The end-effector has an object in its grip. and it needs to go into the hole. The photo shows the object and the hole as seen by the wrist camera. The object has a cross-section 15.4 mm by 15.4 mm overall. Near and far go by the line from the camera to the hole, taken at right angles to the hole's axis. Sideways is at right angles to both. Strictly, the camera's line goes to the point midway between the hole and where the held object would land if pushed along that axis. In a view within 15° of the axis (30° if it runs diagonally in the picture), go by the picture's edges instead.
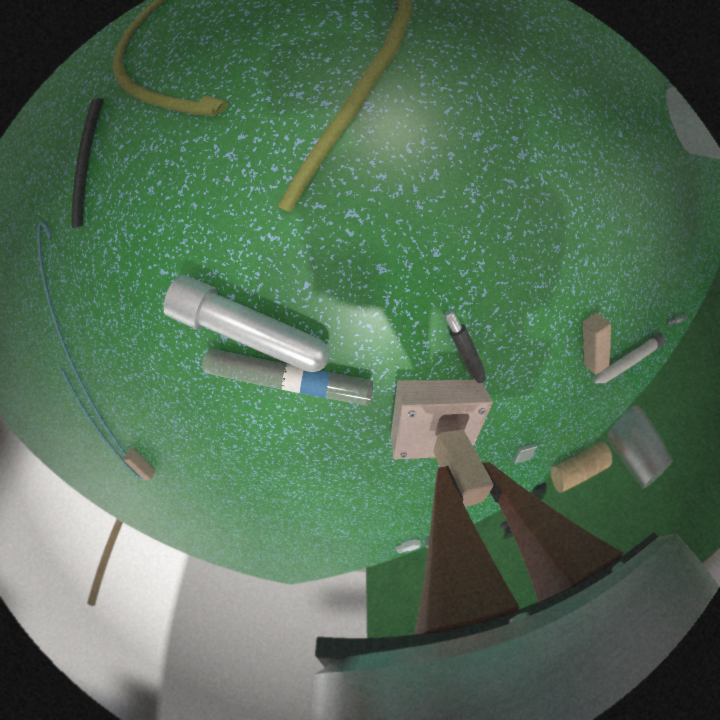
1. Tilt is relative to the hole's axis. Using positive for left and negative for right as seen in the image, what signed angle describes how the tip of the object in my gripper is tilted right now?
7.3°
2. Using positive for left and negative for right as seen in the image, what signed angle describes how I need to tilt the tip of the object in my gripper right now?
-7.3°
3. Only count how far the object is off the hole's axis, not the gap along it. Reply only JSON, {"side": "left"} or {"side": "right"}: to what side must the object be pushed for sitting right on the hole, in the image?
{"side": "right"}
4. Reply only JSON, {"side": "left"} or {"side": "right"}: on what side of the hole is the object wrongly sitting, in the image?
{"side": "left"}
